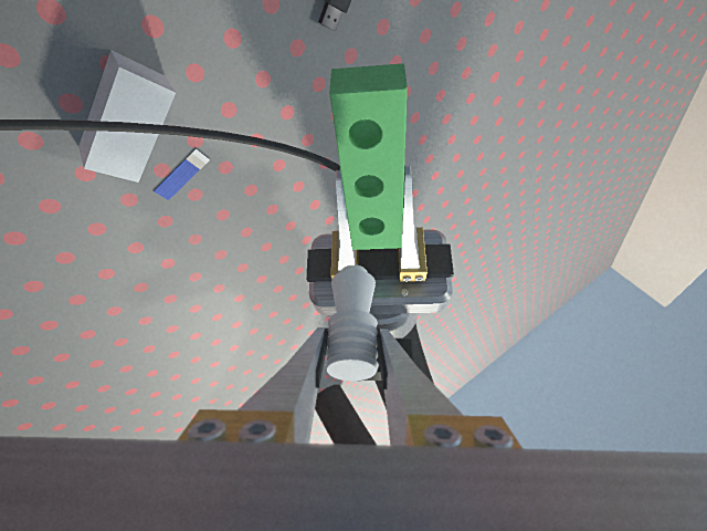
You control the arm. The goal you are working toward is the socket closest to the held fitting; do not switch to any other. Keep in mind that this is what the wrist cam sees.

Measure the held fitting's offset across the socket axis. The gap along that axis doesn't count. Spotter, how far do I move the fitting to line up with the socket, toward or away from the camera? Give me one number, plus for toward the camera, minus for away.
-2.7 mm

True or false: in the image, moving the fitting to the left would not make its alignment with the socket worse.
False

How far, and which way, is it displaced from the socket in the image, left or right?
8.4 mm left

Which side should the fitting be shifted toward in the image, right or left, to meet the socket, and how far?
Right, 8.4 mm

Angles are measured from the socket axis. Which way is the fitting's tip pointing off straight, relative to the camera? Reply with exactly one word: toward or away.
away

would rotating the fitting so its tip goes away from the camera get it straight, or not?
no

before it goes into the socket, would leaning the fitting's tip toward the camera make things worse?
no
